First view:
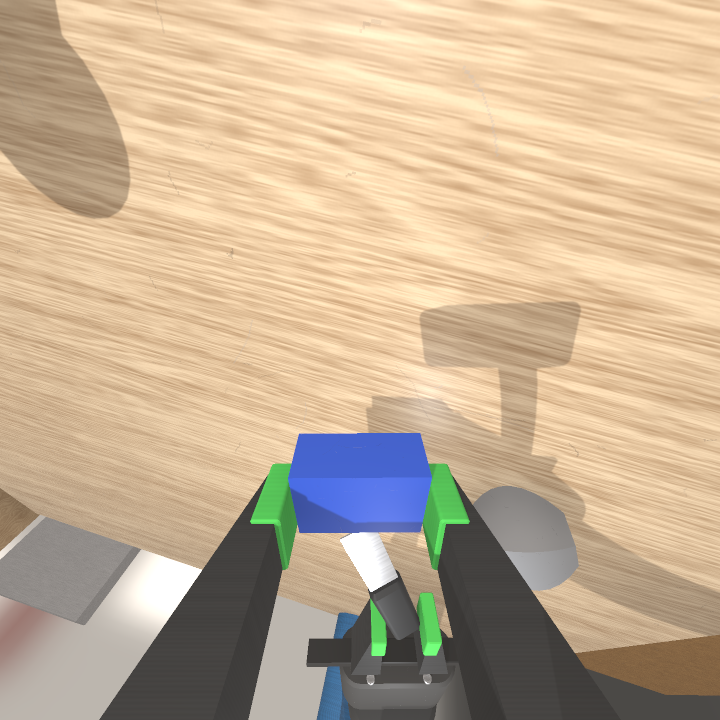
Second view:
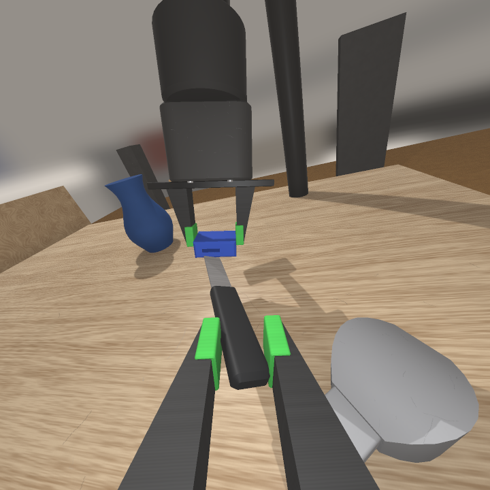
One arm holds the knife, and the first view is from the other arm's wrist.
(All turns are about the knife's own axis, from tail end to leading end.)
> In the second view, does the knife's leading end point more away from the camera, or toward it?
away
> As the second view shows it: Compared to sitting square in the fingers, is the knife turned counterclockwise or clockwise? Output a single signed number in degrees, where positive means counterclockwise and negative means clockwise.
-18
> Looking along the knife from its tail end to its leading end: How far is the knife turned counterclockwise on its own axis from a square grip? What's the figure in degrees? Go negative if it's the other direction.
-18
